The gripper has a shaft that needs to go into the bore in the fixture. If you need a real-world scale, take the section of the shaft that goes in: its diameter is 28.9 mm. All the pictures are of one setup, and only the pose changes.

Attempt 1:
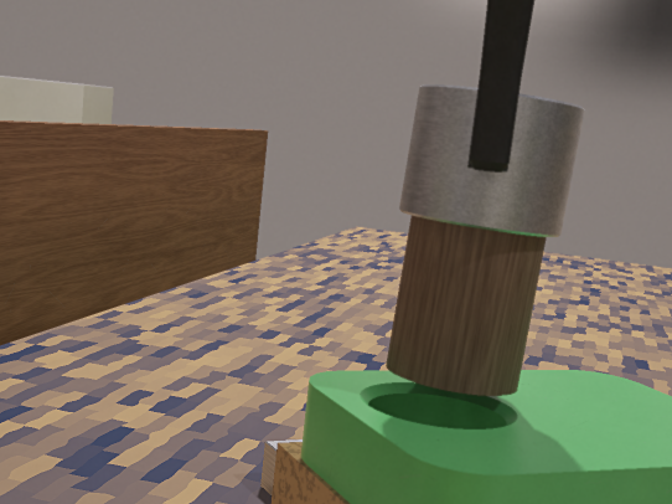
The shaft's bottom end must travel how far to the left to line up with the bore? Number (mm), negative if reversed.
2.0
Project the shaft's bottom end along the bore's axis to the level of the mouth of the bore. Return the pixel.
(448, 397)

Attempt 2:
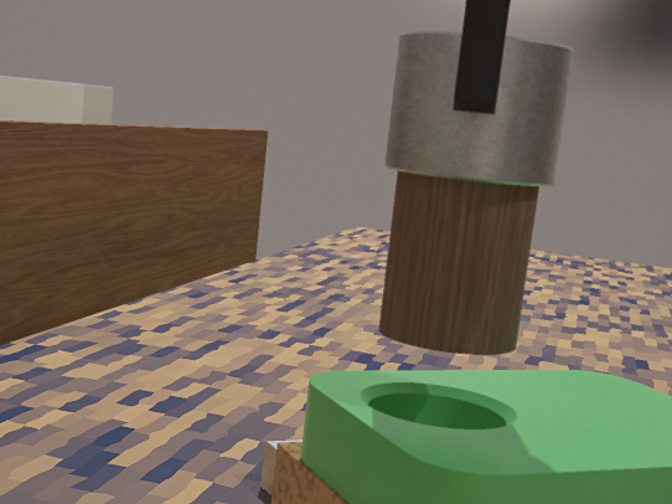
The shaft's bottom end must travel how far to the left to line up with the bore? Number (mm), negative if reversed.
0.0
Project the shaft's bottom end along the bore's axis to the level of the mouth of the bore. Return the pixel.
(437, 404)

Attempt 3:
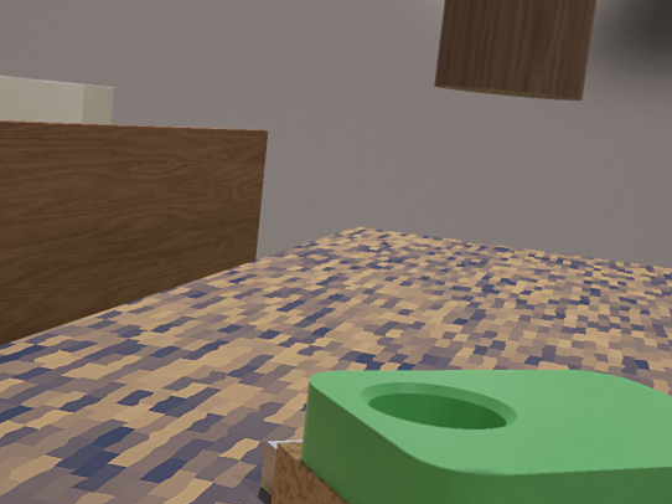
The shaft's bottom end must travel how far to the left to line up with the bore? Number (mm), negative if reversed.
5.5
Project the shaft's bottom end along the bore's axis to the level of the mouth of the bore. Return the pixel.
(463, 412)

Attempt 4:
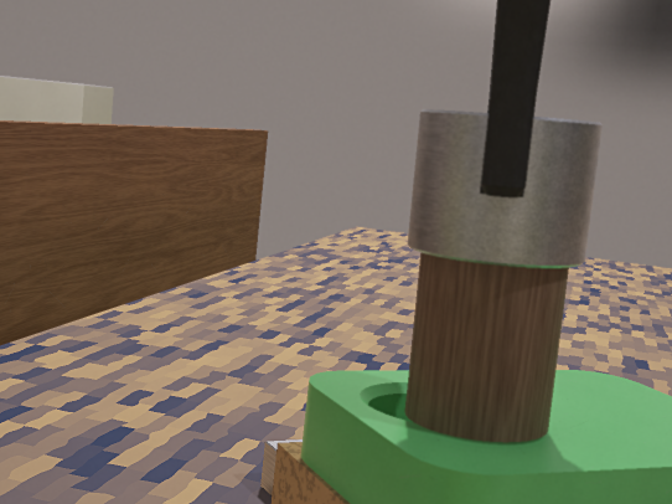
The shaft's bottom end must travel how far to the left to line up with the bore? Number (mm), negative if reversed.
8.1
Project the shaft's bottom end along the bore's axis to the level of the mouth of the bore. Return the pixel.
(475, 421)

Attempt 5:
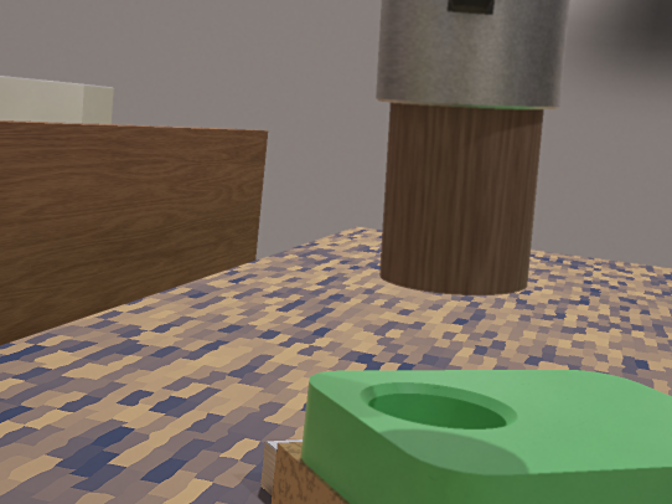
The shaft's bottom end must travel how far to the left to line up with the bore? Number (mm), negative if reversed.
-0.3
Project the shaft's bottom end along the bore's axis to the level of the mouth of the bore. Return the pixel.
(434, 419)

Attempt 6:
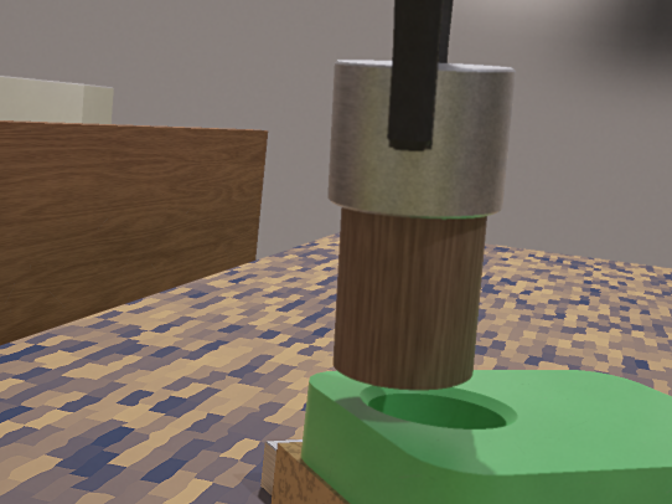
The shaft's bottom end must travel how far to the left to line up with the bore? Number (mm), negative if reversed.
-8.3
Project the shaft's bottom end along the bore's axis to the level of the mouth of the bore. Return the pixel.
(397, 407)

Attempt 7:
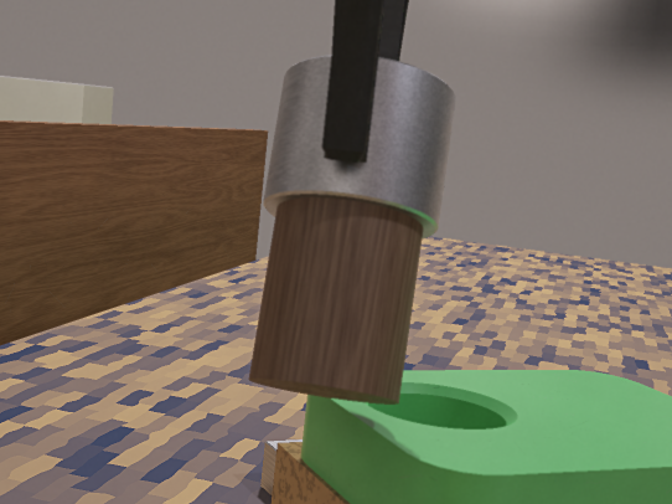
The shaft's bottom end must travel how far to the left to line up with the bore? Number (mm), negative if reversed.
-23.1
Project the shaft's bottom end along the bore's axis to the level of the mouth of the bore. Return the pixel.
(319, 424)

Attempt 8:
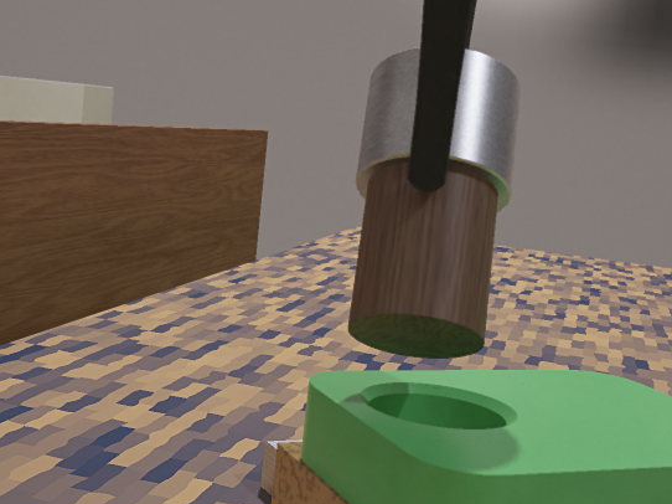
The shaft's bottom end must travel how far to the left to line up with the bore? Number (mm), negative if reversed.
-6.5
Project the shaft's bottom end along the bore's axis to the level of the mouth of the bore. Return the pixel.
(407, 401)
